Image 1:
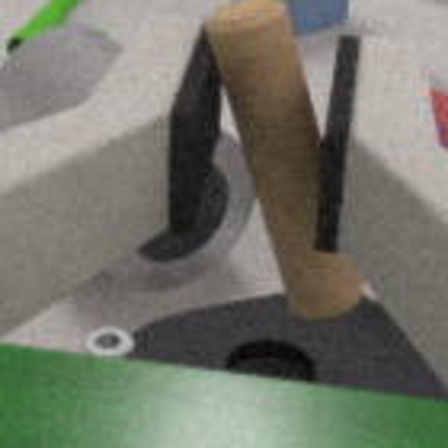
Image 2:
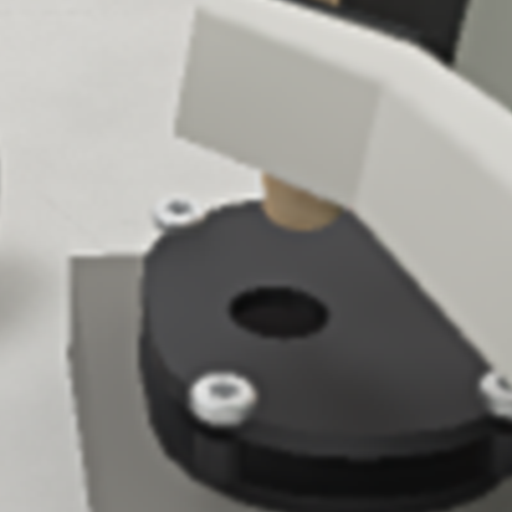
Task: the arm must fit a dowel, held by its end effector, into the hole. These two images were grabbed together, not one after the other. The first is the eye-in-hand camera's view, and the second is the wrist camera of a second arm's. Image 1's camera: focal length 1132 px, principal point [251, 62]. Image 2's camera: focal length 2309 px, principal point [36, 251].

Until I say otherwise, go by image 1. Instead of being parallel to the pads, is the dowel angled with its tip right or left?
right
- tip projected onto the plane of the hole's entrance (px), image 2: [298, 286]
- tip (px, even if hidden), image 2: [305, 206]
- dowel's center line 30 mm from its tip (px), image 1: [259, 63]
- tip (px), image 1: [327, 303]
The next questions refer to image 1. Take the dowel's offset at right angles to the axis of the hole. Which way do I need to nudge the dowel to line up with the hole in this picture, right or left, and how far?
Left, 5.9 mm
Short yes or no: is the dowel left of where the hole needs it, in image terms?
No
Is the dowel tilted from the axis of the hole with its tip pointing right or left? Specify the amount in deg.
right, 19 degrees
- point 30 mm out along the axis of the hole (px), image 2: [299, 51]
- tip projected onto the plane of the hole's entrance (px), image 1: [320, 373]
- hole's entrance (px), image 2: [278, 312]
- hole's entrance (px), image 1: [270, 367]
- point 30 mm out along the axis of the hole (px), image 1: [289, 137]
